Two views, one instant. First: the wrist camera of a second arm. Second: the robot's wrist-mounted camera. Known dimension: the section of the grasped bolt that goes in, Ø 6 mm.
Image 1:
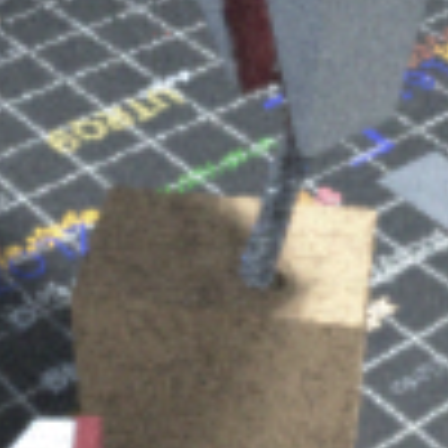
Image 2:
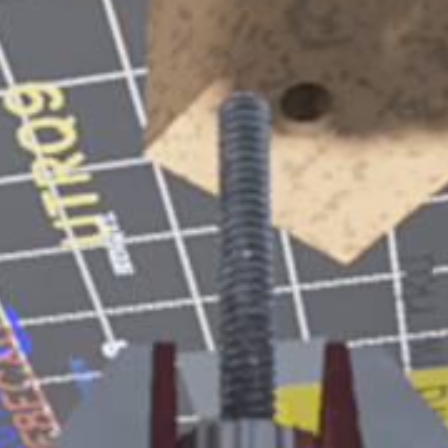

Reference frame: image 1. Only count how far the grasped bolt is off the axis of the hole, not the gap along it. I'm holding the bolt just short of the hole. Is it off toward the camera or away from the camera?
It's off toward the camera.

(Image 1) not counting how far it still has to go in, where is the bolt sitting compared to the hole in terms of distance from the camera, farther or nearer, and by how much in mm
nearer, 10.4 mm
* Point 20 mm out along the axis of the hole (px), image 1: (272, 182)

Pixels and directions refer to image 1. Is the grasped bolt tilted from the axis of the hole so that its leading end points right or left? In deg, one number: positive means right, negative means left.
-14

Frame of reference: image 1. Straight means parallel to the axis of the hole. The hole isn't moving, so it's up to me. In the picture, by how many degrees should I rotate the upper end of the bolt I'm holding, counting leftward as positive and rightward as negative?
14°
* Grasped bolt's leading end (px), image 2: (243, 105)
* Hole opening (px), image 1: (269, 273)
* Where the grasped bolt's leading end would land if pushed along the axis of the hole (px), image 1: (254, 312)
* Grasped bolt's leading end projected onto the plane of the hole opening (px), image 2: (241, 61)
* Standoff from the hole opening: 7.5 mm
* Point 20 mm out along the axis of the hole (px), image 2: (316, 235)
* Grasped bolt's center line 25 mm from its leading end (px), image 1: (294, 150)

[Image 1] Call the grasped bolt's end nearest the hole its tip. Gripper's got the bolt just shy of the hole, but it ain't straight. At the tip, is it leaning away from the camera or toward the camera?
Toward

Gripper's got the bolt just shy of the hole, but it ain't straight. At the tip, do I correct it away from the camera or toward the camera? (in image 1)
Away
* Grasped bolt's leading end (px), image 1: (255, 278)
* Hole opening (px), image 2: (306, 110)
